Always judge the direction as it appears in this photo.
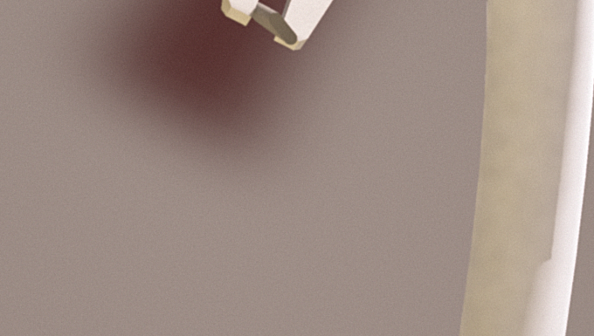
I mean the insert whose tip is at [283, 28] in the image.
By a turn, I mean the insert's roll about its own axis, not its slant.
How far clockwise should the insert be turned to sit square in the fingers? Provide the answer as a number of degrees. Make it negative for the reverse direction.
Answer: -23.7
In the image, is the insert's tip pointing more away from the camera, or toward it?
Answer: toward
